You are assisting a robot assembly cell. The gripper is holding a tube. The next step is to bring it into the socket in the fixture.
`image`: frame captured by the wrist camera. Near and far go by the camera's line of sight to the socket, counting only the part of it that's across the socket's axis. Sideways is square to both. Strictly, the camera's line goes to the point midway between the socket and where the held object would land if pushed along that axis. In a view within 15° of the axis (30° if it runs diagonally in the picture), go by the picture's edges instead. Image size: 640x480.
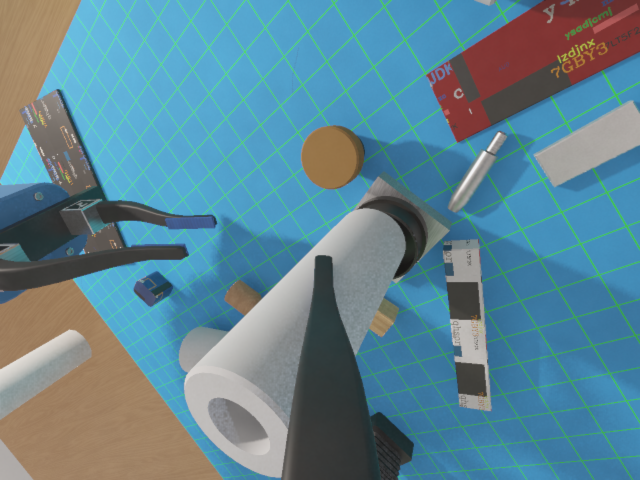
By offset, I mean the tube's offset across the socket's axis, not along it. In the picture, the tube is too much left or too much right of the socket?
Too much left
